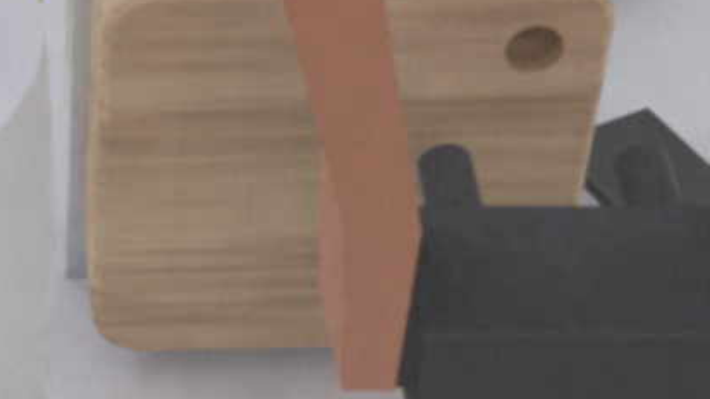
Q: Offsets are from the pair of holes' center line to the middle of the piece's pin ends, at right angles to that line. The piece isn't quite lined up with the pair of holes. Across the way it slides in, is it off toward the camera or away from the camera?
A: away
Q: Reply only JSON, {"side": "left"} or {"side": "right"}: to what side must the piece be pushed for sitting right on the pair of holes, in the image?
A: {"side": "left"}
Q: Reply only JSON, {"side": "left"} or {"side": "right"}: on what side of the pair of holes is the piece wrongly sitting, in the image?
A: {"side": "right"}
